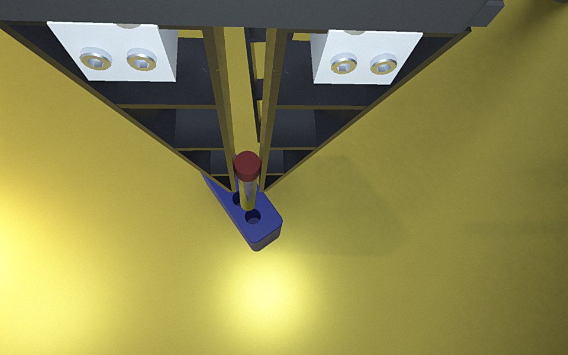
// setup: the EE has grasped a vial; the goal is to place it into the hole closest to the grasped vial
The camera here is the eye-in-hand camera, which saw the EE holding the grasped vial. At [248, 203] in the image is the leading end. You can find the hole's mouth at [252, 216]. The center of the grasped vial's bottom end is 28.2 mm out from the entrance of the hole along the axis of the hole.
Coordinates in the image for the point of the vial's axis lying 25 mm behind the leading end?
[247, 192]
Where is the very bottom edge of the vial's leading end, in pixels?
[247, 210]
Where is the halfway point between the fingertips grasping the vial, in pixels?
[247, 178]
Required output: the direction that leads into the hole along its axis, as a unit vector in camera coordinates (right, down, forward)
[-0.05, 0.30, 0.95]
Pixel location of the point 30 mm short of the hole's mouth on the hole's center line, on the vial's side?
[251, 206]
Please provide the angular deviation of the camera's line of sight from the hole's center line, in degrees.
12°
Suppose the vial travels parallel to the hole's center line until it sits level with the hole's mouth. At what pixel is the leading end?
[250, 213]
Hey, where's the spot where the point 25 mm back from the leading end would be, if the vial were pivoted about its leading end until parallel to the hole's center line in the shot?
[245, 193]
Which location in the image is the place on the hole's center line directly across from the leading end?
[251, 206]
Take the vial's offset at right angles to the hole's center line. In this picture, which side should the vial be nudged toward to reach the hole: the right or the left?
It should be nudged toward the right.
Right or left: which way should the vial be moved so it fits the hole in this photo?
right
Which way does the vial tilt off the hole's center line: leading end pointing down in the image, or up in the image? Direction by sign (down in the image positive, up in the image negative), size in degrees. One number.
0
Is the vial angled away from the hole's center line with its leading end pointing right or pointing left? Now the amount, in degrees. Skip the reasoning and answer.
left, 2°
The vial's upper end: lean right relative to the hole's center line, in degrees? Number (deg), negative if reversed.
2
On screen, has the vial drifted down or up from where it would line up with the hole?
Up
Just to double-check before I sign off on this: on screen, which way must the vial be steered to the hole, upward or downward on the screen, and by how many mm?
Downward, 1.8 mm
